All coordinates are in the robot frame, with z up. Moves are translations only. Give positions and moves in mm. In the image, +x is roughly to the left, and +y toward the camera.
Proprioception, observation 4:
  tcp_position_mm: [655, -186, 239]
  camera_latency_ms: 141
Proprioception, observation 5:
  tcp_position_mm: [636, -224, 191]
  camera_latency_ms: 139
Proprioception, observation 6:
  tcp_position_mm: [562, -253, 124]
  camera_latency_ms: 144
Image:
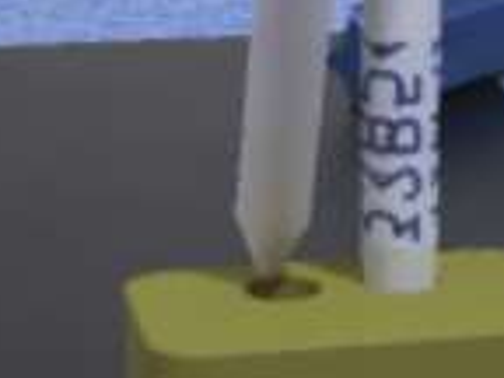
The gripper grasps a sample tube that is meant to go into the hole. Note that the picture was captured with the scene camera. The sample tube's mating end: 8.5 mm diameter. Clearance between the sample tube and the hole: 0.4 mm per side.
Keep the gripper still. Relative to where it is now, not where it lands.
[0, 0, 0]
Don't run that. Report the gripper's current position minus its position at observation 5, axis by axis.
[-74, -29, -67]
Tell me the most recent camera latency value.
144 ms
